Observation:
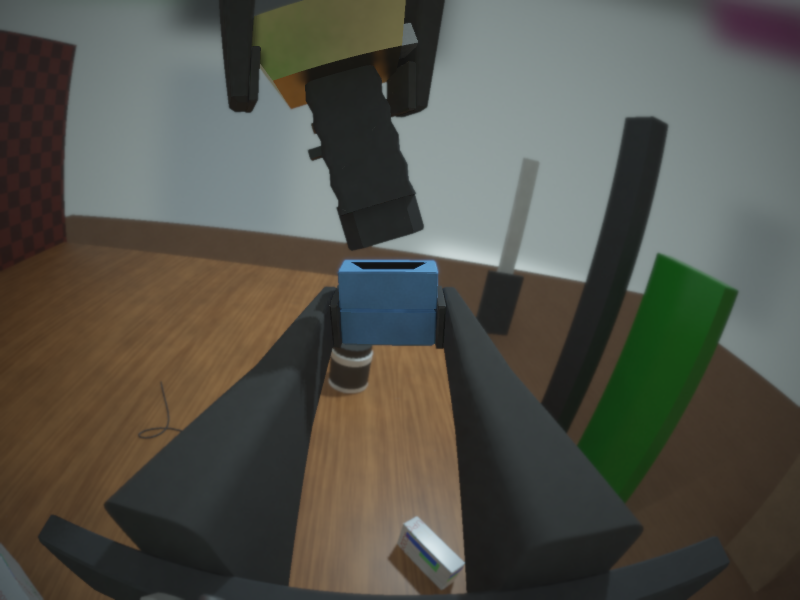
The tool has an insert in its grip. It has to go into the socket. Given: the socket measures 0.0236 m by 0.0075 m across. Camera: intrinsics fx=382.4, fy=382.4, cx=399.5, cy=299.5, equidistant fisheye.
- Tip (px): (388, 240)
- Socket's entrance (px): (388, 265)
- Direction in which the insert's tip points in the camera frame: [0.28, 0.94, 0.21]
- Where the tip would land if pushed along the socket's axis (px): (388, 270)
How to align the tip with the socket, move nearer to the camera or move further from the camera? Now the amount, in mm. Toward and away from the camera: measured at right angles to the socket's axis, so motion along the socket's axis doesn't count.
5.1 mm further
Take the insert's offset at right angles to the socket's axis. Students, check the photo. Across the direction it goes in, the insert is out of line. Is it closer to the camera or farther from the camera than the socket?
Closer
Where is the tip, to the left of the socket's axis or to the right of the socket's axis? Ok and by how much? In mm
0.0 mm
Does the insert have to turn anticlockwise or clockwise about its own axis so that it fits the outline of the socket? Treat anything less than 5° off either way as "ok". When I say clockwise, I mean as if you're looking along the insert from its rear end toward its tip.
Clockwise
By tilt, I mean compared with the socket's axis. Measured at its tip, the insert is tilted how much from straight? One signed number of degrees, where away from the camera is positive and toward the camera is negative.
-10°
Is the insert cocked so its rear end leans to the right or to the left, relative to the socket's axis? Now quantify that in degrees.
16° left
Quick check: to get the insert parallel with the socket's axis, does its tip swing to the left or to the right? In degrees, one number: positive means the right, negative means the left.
-16
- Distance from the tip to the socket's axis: 5.1 mm
